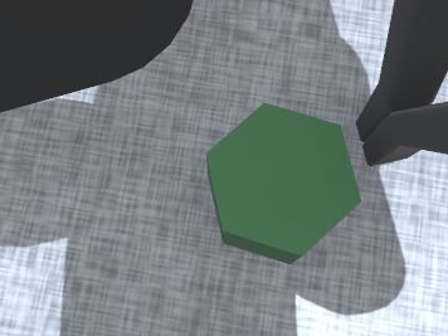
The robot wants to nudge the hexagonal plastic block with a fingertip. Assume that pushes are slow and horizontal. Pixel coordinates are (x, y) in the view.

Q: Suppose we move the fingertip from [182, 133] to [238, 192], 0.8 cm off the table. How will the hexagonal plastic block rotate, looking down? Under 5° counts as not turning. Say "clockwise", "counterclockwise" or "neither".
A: counterclockwise
